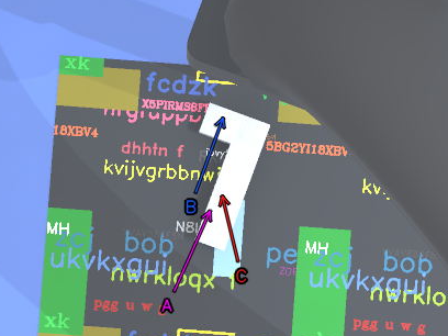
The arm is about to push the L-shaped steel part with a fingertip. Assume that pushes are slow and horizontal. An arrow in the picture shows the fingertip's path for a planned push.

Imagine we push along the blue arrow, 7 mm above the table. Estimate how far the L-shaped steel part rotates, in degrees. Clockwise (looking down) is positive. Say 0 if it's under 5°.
9
